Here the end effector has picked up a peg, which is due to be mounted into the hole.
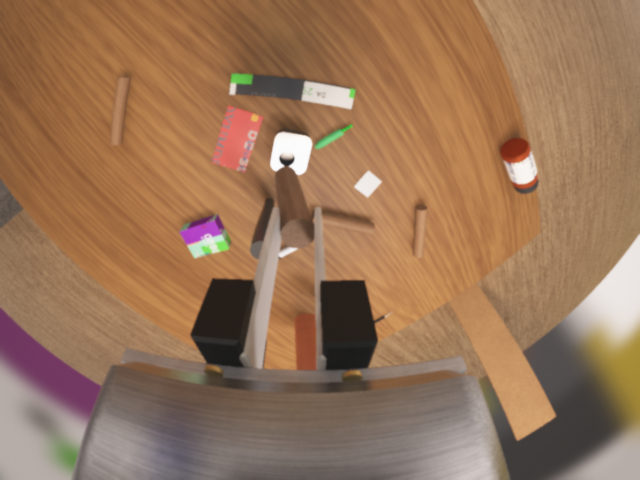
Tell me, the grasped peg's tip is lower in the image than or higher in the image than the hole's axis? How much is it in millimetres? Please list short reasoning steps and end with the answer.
Tip at [285, 176], hole at [286, 158]
Gap along the axis ≈ 76.6 mm
Pushed straight in, it lands at [287, 152]
Its miss has a component of 5.8 px up in the image
Scale that way ≈ 0.89 px/mm
Offset = 5.8 / 0.89 = 6.5 mm
Final answer: 6.5 mm higher
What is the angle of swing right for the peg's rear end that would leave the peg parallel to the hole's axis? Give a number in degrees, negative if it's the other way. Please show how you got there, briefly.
Tip at [285, 176]
50 mm back along its center line: [291, 203]
If it were straight, that would be at [284, 203]
The difference has a component of 7.5 px right
At about 1.62 px/mm, that's 7.5 / 1.62 = 4.6 mm
Its rear end leans asin(4.6 / 50) = 5° that way, so its tip points left
Final answer: -5
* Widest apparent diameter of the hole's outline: 17 px
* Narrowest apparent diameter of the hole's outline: 16 px
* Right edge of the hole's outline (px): [295, 158]
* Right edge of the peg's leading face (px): [296, 175]
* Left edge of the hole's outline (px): [278, 159]
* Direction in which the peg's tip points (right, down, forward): [-0.19, -0.56, 0.81]
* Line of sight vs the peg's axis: 20 degrees
